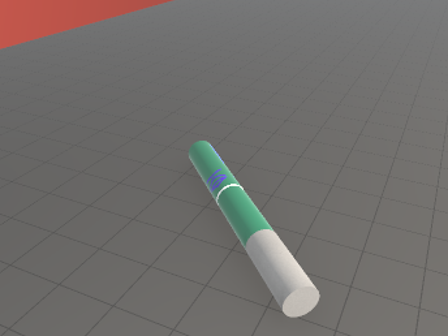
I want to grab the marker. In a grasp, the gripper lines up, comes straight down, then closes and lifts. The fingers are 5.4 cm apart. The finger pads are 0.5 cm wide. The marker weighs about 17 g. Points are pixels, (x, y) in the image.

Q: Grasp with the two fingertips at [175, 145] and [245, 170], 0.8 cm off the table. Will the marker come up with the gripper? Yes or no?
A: No
